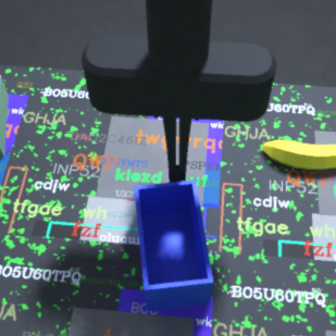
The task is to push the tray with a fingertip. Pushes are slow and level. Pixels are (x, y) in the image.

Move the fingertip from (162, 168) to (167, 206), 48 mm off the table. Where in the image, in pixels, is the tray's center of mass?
(171, 246)

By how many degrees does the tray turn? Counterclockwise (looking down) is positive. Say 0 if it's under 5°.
0
